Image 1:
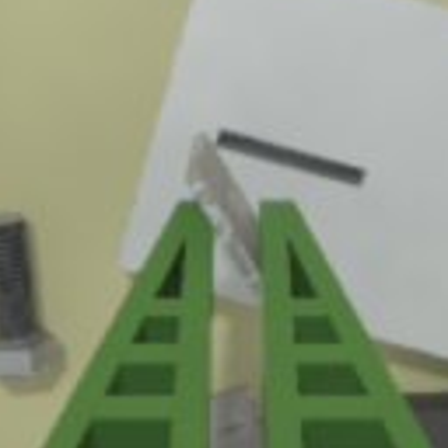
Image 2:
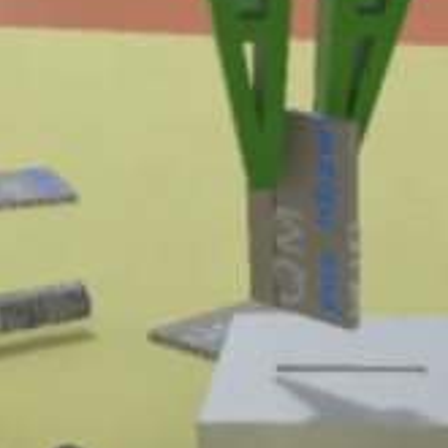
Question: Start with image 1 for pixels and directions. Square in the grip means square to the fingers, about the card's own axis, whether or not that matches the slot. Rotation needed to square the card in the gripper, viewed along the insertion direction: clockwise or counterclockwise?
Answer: Clockwise
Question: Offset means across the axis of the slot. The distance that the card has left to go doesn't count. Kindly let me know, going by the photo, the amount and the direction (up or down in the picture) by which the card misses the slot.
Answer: Down, 4.2 mm
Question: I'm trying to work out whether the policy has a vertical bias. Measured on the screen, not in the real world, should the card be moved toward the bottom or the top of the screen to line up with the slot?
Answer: Top
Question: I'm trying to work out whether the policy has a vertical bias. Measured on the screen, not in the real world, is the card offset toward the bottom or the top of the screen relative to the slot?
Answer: Bottom
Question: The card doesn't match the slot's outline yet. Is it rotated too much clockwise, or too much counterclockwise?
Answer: It's rotated too much clockwise.
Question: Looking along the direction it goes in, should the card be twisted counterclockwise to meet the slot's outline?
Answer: Yes.
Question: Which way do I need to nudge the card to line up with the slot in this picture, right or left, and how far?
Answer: Right, 8.6 mm
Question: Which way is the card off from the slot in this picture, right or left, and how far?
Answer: Left, 8.6 mm
